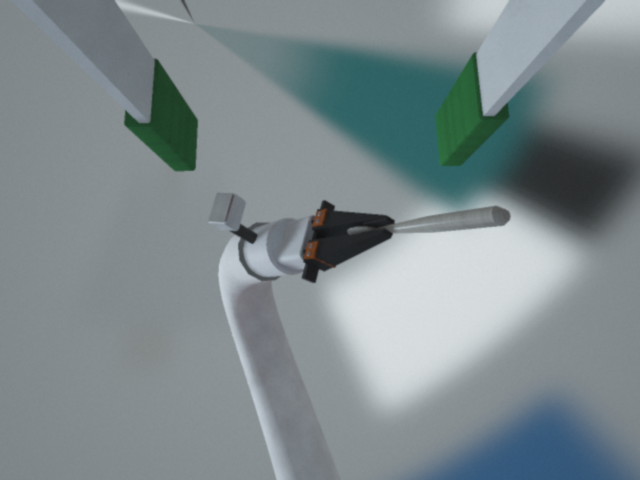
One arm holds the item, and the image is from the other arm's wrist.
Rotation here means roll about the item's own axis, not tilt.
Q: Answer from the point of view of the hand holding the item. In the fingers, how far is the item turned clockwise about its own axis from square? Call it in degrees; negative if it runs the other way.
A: 5
